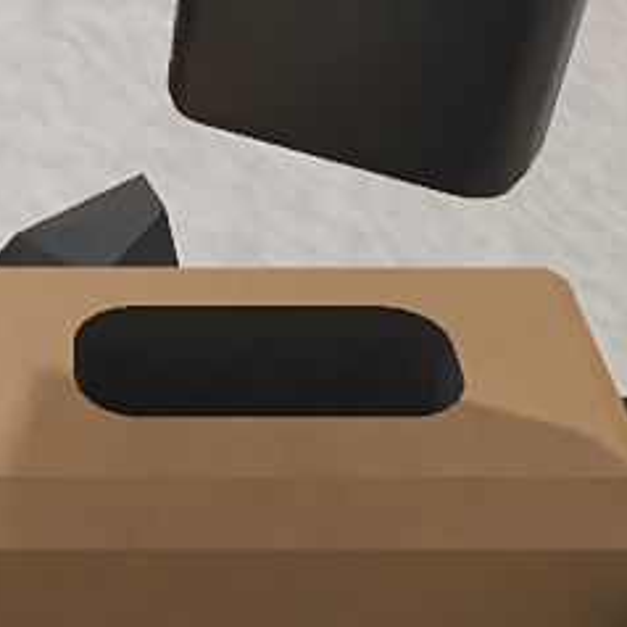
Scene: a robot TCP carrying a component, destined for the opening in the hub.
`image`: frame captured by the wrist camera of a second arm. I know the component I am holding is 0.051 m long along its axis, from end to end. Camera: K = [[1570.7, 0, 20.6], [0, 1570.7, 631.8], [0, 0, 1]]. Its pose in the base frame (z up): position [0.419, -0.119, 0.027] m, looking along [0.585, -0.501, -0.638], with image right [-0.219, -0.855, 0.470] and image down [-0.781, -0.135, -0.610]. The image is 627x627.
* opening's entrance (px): [265, 359]
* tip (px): [348, 127]
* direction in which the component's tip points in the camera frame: [-0.05, 0.70, 0.71]
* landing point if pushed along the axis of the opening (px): [316, 334]
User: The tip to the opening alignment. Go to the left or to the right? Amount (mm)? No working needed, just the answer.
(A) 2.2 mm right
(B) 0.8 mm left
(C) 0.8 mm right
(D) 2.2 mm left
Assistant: D
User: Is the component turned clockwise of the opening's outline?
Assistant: Yes.
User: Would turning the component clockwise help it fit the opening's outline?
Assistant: No.
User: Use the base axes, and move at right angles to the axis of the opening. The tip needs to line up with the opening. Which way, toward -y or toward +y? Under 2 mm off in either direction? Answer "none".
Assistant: +y
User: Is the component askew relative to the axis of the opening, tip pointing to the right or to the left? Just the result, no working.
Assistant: left
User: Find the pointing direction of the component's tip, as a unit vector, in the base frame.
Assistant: [-0.13, -0.41, -0.90]
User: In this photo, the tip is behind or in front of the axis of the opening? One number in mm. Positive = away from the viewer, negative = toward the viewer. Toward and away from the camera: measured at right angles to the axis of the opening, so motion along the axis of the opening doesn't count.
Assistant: +2.5
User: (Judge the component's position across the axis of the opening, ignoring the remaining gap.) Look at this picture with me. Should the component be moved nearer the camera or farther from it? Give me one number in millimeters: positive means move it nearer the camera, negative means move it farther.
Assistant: +2.5 mm
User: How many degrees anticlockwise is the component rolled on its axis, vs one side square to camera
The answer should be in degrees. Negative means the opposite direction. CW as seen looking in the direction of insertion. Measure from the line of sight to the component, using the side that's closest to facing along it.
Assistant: -13
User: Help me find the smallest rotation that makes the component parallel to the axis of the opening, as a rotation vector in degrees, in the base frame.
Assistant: [-3, 1, 0]
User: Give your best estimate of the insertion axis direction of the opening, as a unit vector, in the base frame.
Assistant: [-0.14, -0.45, -0.88]
